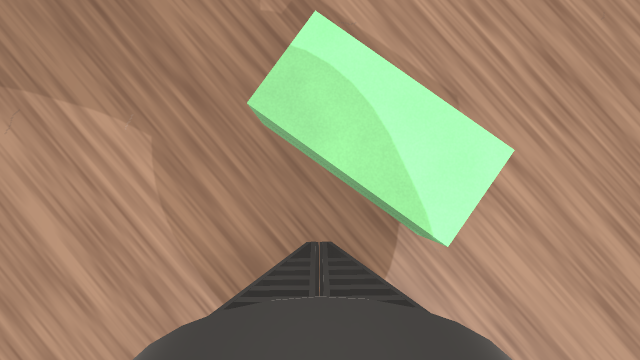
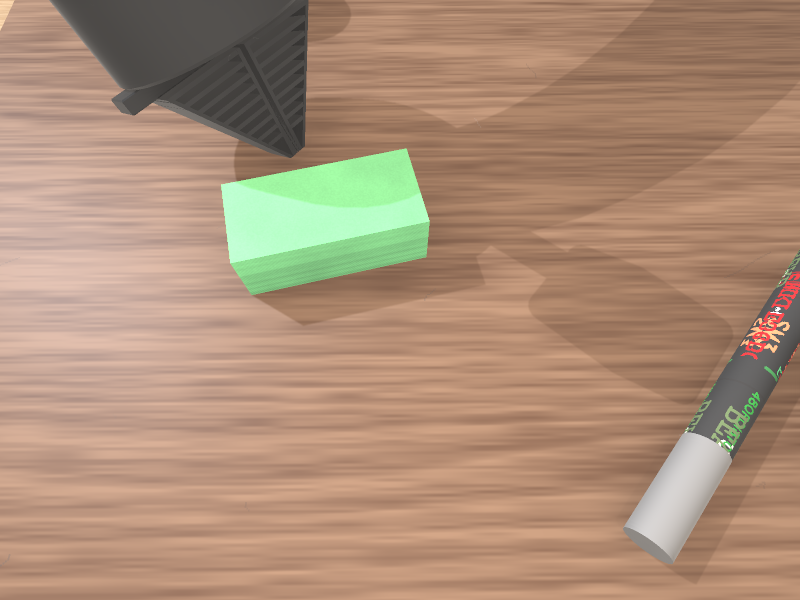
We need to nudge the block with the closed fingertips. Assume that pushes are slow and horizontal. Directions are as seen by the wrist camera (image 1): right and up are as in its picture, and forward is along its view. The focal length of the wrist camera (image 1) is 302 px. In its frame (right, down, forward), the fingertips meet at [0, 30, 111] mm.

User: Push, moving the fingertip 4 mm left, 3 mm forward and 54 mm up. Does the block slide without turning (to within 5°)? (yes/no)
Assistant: no
